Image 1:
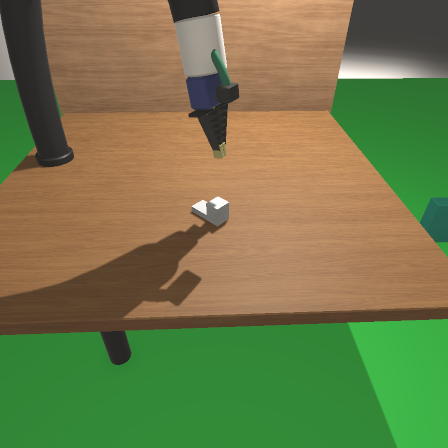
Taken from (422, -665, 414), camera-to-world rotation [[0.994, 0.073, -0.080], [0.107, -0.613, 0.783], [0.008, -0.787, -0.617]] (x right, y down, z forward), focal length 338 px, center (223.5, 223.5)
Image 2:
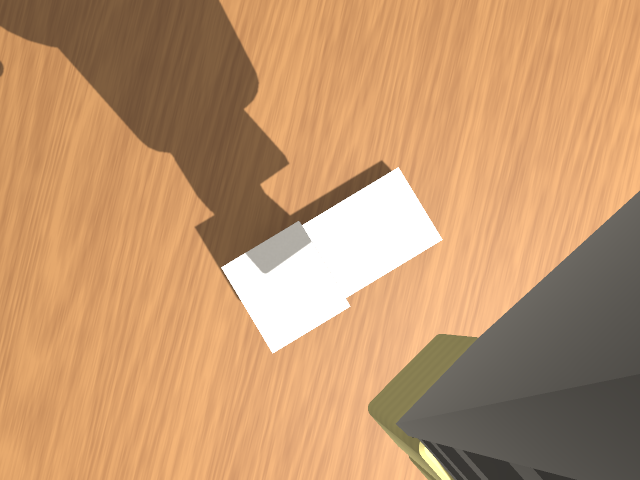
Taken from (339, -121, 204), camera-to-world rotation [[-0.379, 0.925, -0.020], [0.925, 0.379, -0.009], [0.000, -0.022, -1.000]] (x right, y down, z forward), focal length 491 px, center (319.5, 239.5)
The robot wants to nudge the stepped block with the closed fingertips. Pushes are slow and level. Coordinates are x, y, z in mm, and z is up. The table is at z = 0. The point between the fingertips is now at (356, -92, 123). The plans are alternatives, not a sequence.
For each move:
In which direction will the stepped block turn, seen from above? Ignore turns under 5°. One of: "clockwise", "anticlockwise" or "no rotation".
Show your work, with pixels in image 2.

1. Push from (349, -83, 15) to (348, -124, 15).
Center of mass: (316, 266)
Path: (402, 313) to (304, 269)
Looking along the push, its line passes 3 mm left of the center of mass.
The fingertip meets that side 49° from head-on, so it slides along it, and the force ends up left of the center of mass.
That turns it clockwise.
Answer: clockwise

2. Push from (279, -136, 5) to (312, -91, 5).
Center of mass: (316, 266)
Path: (341, 99) to (413, 217)
Looking along the push, its line passes 44 mm left of the center of mass.
Pushing on the left turns it clockwise.
Answer: clockwise

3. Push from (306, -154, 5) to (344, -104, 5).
Center of mass: (316, 266)
Path: (274, 144) to (354, 278)
Looking along the push, its line passes 10 mm left of the center of mass.
Pushing on the left turns it clockwise.
Answer: clockwise

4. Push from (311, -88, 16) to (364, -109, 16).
Center of mass: (316, 266)
Path: (425, 214) to (323, 321)
Looking along the push, its line passes 17 mm left of the center of mass.
Pushing on the left turns it clockwise.
Answer: clockwise

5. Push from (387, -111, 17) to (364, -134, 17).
Center of mass: (316, 266)
Path: (297, 378) to (263, 298)
Looking along the push, its line passes 23 mm left of the center of mass.
Pushing on the left turns it clockwise.
Answer: clockwise
